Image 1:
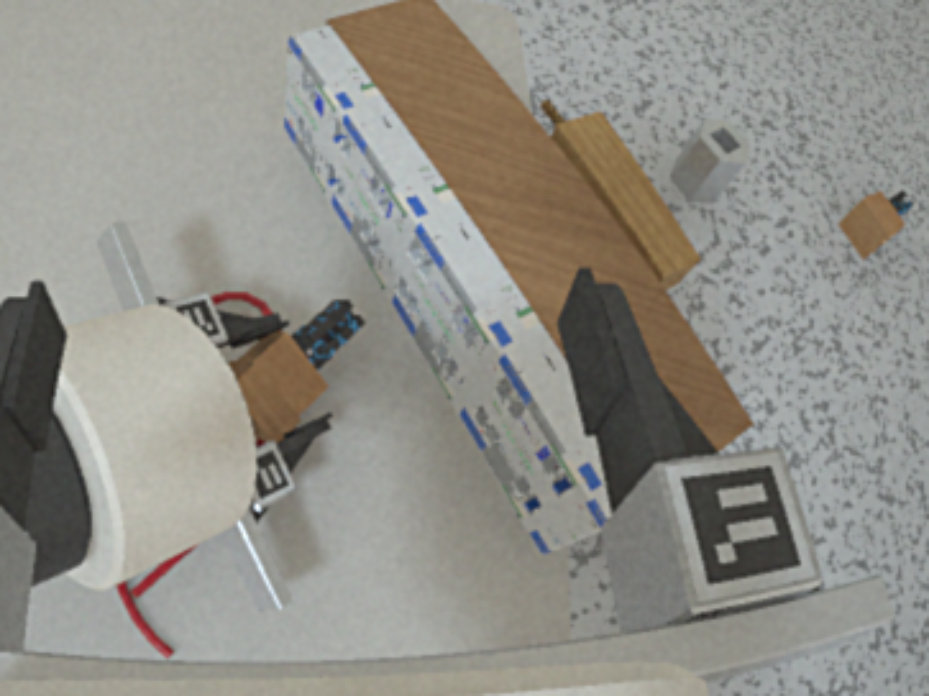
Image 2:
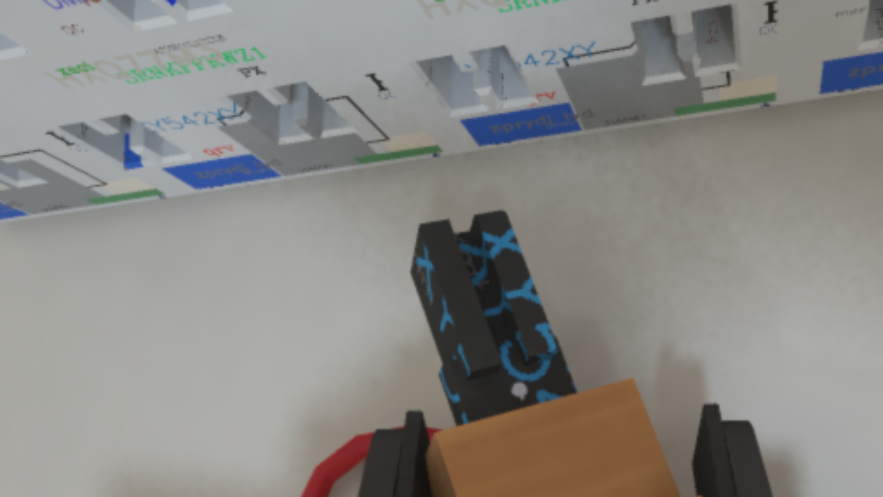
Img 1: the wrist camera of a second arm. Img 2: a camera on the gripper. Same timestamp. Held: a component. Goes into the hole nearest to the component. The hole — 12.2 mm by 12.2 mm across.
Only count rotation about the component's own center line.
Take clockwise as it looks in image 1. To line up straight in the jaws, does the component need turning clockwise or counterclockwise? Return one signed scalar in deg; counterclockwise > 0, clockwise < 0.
17
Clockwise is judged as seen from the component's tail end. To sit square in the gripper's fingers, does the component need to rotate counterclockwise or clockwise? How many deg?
Counterclockwise, 17 deg
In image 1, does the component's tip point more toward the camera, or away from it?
Away
